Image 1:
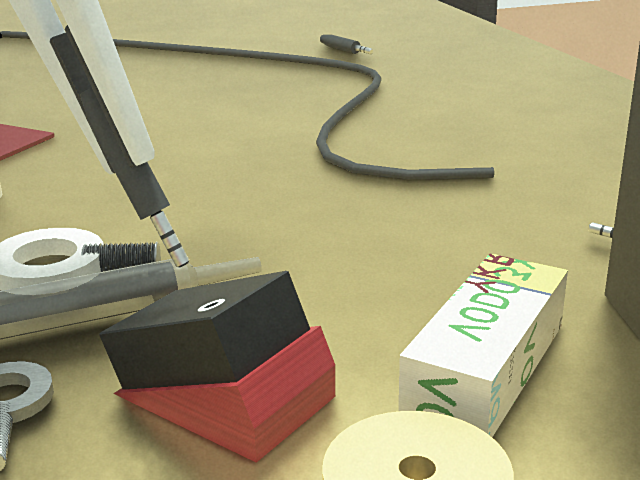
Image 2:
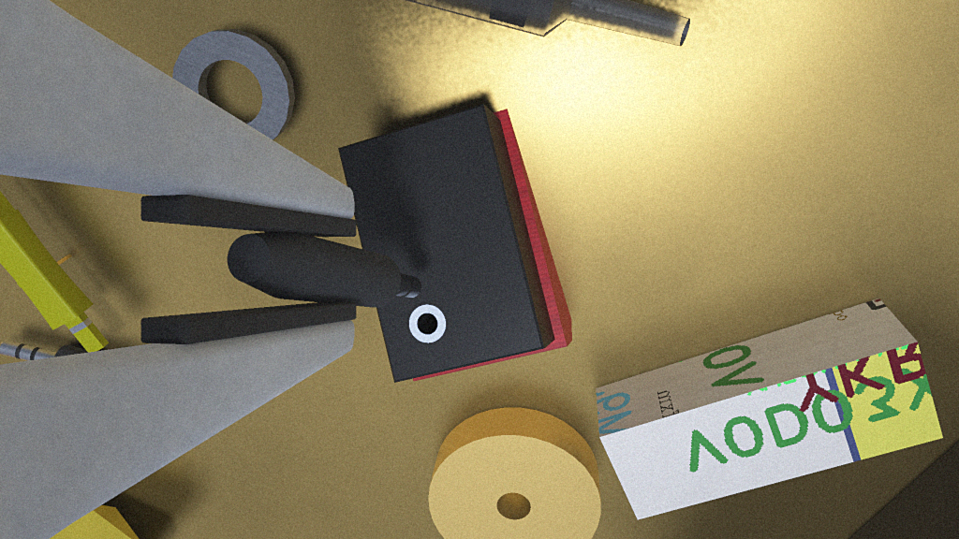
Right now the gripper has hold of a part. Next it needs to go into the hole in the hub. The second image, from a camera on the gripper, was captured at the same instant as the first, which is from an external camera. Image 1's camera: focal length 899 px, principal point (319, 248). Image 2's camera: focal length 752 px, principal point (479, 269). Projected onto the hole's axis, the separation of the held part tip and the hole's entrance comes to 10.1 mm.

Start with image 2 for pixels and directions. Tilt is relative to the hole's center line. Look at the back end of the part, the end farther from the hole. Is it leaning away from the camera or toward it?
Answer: Away

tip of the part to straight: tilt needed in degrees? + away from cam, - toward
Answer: +3°

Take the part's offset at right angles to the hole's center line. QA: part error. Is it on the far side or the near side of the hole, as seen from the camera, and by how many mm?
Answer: Near side, 2 mm

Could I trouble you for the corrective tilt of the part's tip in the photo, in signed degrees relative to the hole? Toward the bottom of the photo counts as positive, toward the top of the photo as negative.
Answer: -6°

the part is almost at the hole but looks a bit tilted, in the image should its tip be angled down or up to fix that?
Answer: its tip should be angled up.
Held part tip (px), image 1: (183, 265)
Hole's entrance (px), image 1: (211, 305)
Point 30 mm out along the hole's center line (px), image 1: (162, 183)
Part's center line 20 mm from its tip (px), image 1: (143, 189)
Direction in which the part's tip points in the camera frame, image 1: [0.45, 0.88, 0.14]
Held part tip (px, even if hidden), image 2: (412, 287)
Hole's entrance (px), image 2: (427, 323)
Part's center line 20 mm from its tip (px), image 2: (357, 277)
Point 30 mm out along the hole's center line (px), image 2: (364, 341)
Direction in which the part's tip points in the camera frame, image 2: [0.28, 0.09, 0.95]
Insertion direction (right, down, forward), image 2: [0.21, -0.01, 0.98]
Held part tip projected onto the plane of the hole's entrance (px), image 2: (430, 285)
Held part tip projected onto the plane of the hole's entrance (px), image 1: (199, 304)

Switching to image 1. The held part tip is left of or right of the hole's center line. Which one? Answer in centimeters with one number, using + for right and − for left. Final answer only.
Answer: -0.2

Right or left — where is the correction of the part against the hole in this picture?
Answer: Right
